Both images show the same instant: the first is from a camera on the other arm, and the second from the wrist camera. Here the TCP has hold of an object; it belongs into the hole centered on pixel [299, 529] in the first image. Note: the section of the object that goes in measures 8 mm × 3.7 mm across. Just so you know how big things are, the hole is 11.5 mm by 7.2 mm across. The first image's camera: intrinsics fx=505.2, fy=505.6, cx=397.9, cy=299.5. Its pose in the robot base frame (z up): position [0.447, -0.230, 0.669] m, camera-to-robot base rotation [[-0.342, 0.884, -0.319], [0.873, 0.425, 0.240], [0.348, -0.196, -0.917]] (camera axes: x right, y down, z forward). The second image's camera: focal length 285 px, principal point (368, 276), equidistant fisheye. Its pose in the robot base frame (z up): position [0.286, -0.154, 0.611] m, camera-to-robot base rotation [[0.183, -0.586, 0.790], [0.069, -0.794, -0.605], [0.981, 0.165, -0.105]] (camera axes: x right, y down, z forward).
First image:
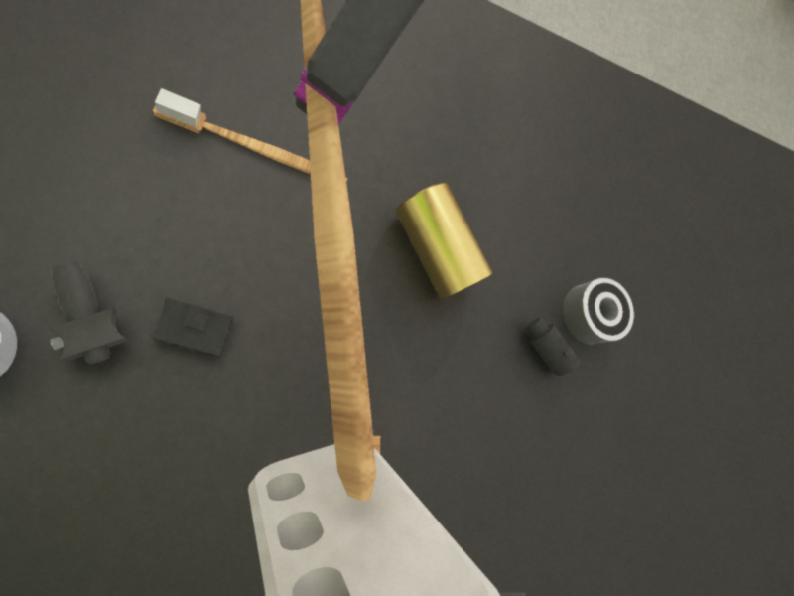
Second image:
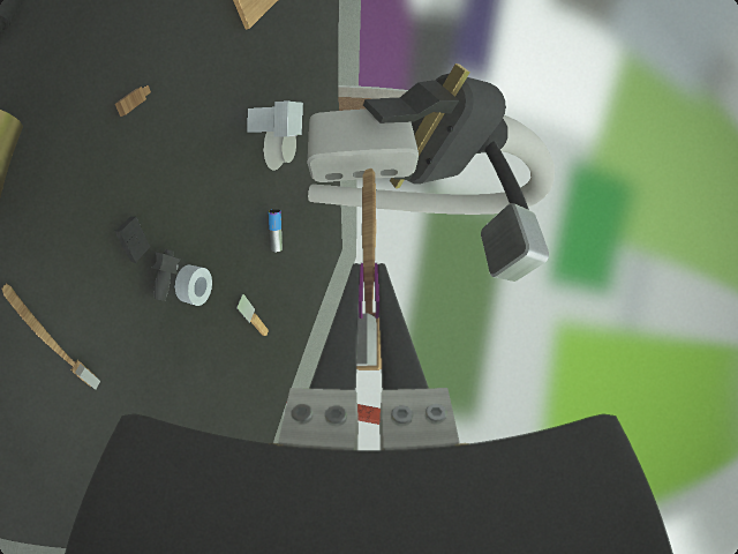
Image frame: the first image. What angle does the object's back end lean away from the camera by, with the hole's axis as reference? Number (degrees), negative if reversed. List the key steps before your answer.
If it were straight, the object would be seen about 62° from end-on
It's seen about 68° from end-on
Its back end leans 68 - 62 = 6° away from the camera, so its leading end points towards the camera
Answer: +6
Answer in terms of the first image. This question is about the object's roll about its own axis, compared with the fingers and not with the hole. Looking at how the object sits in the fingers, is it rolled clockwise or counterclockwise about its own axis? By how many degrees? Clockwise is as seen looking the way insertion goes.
26° counterclockwise
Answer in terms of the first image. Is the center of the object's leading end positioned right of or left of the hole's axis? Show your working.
Leading end at (359, 495), hole at (299, 529)
Gap along the axis ≈ 4.7 mm
Pushed straight in, it lands at (363, 521)
Its miss has a component of 64.8 px right
Scale that way ≈ 6.09 px/mm
Offset = 64.8 / 6.09 = 10.6 mm
Answer: Right
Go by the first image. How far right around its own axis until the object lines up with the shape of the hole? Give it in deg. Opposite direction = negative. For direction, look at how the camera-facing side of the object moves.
-26
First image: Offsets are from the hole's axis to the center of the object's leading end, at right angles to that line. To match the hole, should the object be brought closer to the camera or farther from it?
Farther
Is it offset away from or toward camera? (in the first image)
Toward
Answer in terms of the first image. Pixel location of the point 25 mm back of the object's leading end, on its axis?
(344, 346)
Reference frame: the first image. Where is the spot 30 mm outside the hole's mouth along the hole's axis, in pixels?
(264, 359)
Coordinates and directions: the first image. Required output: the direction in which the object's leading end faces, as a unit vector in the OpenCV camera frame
[0.09, 1.00, 0.03]
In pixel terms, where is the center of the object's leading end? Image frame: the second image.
(368, 170)
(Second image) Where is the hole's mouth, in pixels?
(361, 174)
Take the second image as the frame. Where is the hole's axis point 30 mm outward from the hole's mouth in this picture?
(365, 215)
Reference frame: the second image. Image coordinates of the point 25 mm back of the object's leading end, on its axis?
(368, 203)
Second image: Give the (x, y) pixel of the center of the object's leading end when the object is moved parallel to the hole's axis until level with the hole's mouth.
(368, 164)
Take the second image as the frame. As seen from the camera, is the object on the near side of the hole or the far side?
near
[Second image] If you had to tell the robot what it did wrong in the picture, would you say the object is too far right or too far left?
I'd say it's too far right.
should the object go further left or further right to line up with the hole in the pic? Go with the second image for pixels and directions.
further left
